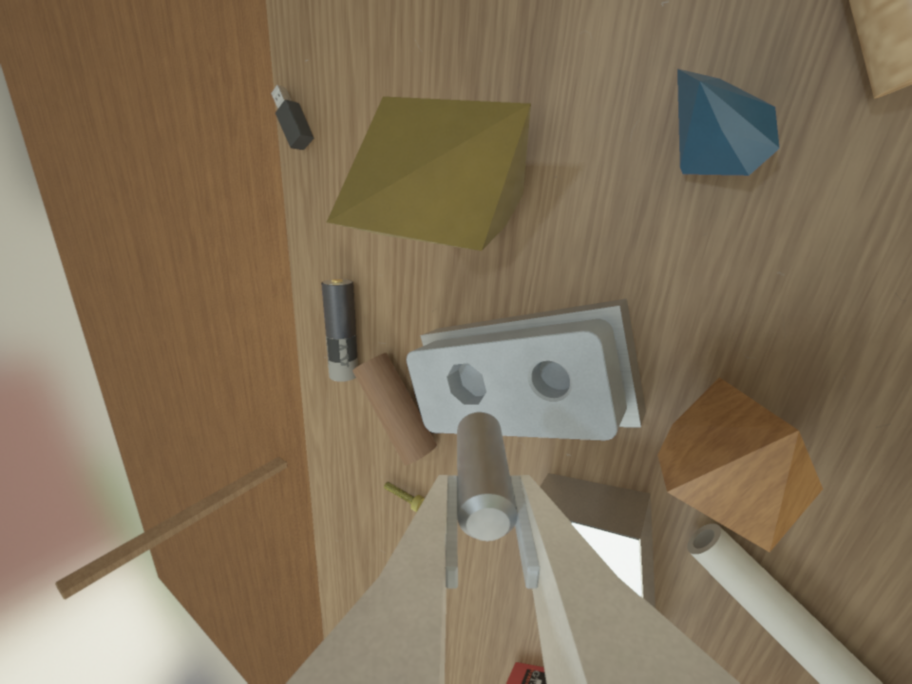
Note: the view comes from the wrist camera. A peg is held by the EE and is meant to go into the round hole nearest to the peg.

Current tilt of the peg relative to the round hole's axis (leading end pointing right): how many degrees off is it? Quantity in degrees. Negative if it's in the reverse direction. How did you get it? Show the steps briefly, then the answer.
Leading end at (478, 427)
30 mm back along its center line: (485, 499)
If it were straight, that would be at (419, 481)
The difference has a component of 60.6 px right
At about 3.75 px/mm, that's 60.6 / 3.75 = 16.2 mm
Its back end leans asin(16.2 / 30) = 33° that way, so its leading end points left
Answer: -33
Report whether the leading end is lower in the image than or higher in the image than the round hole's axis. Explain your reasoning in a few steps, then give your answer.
Leading end at (478, 427), round hole at (549, 380)
Gap along the axis ≈ 55.1 mm
Pushed straight in, it lands at (542, 369)
Its miss has a component of 9.8 px up in the image
Scale that way ≈ 2.16 px/mm
Offset = 9.8 / 2.16 = 4.5 mm
Answer: Higher
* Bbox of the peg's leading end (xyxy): [463, 414, 493, 439]
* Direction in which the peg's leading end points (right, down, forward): [0.00, -0.36, 0.93]
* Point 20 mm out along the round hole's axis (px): (531, 399)
